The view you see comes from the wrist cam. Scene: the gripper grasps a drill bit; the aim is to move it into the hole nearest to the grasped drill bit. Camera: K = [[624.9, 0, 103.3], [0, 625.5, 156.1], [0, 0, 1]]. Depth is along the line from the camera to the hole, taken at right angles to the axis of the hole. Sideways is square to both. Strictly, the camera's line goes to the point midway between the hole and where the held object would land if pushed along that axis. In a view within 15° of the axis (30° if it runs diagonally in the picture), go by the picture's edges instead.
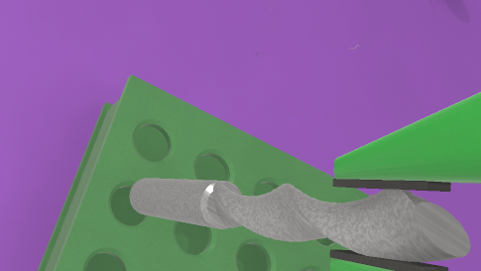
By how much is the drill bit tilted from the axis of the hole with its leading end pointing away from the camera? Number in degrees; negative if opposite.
8
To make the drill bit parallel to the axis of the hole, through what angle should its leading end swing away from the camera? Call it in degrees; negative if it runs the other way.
-8
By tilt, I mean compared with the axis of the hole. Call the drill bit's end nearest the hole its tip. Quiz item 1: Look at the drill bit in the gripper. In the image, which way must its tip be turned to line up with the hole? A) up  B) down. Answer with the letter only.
B
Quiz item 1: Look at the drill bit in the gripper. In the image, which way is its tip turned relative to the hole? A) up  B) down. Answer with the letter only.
A
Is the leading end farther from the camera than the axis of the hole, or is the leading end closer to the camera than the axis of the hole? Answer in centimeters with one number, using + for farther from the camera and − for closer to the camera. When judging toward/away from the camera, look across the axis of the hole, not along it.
-0.34
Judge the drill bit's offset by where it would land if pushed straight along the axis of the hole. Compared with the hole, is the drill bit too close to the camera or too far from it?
Too close
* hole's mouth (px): (131, 204)
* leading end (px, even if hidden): (145, 196)
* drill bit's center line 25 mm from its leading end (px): (176, 199)
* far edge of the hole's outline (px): (148, 195)
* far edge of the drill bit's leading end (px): (157, 189)
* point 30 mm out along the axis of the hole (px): (165, 185)
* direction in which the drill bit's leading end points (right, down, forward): [-0.30, 0.02, 0.95]
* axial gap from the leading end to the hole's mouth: 2.04 cm
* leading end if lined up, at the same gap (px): (153, 192)
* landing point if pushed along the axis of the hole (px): (124, 208)
